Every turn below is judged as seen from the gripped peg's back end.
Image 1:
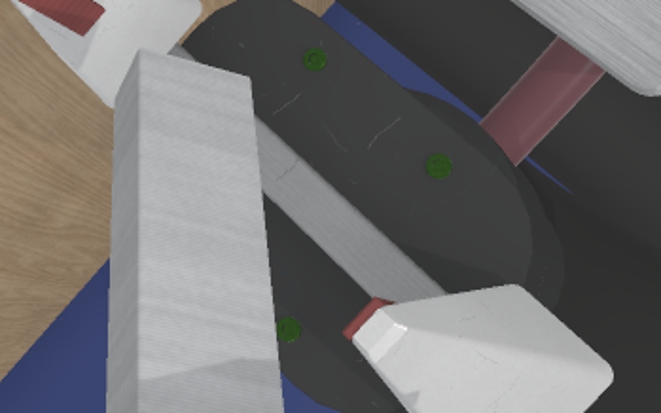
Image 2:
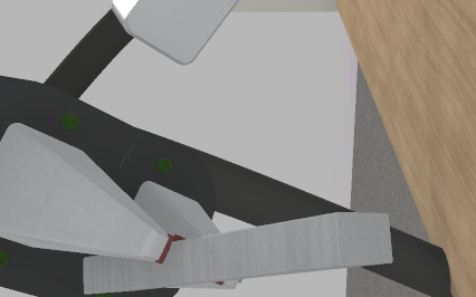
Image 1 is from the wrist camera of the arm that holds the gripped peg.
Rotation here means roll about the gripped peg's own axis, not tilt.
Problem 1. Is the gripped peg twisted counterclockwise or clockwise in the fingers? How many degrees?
18.8 degrees clockwise

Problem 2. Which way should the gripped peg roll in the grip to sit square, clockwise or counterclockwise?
Counterclockwise
